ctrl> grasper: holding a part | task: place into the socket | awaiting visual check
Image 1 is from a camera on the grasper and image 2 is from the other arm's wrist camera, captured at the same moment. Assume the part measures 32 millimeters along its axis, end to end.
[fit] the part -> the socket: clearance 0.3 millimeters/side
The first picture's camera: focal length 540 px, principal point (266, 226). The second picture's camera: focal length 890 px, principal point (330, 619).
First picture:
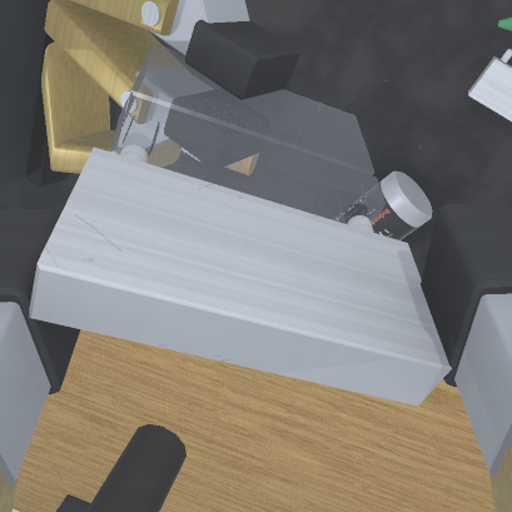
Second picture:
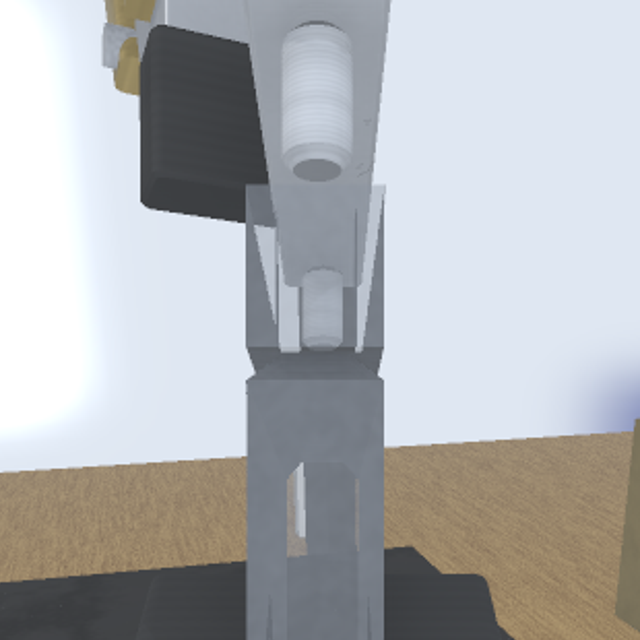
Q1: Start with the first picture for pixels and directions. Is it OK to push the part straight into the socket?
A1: Yes. It's lined up and straight, so guide it straight in.

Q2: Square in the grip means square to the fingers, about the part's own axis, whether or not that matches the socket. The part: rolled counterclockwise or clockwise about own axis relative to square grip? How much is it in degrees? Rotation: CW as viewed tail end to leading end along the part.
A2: clockwise, 21°

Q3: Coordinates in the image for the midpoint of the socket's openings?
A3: (252, 181)

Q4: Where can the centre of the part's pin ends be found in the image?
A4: (252, 190)

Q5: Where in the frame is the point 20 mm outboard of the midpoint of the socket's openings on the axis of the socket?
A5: (251, 262)

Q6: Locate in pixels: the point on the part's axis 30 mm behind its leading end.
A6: (252, 334)

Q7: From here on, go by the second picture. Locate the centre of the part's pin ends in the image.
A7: (320, 282)

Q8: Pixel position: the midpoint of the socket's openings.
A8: (319, 313)

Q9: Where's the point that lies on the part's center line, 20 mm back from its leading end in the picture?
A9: (320, 21)

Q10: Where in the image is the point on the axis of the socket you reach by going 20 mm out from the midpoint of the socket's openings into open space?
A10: (319, 52)

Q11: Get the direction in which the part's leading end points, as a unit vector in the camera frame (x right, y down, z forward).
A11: [0.00, 1.00, 0.04]

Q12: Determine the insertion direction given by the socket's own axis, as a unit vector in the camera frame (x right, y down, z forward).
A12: [0.00, 1.00, 0.04]

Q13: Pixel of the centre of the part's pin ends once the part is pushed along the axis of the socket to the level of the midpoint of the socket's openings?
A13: (320, 313)

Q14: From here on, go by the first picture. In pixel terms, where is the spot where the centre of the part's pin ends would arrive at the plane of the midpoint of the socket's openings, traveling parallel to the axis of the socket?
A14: (252, 182)

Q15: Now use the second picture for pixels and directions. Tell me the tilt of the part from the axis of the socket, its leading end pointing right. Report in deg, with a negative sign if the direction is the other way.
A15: 0

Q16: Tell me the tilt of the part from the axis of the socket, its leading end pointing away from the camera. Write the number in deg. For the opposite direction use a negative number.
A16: 0
